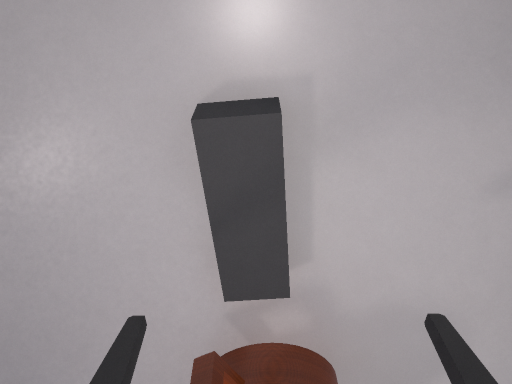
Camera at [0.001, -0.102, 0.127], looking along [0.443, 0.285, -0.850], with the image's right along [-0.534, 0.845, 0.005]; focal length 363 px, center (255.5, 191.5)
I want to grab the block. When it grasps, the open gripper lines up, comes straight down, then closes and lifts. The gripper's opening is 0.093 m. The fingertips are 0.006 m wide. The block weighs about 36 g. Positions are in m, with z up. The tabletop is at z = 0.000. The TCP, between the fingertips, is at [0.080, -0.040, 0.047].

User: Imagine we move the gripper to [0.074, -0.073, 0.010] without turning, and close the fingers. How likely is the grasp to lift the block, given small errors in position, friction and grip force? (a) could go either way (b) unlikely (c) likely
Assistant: c

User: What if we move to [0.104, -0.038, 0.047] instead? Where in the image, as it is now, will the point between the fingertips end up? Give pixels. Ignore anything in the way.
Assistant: [251, 358]

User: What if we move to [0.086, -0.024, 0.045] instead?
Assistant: [311, 340]
